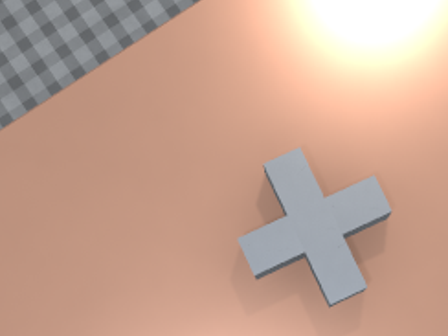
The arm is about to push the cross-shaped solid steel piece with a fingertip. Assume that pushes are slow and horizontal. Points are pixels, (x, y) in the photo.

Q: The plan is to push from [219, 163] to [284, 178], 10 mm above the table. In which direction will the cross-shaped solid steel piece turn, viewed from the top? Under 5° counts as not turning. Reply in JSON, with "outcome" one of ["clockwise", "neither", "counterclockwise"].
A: {"outcome": "clockwise"}
